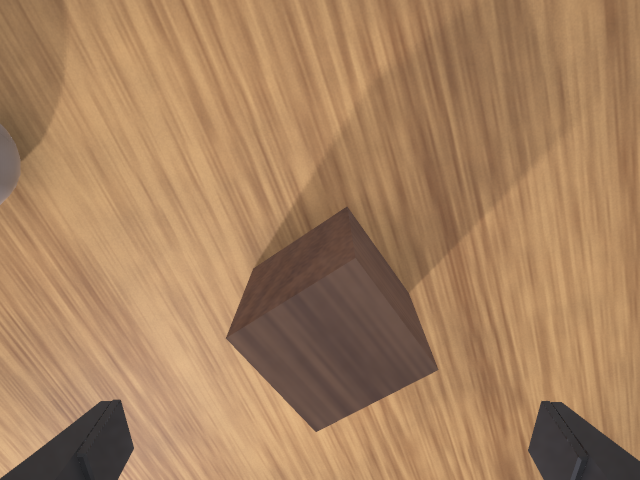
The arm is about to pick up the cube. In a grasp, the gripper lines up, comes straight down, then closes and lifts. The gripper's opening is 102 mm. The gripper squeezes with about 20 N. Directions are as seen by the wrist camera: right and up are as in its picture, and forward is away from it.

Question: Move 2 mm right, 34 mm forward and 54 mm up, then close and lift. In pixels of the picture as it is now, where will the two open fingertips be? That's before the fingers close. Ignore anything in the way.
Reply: (183, 219) and (482, 217)

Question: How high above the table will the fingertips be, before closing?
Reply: 25 mm

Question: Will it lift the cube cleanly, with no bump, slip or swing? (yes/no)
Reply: no
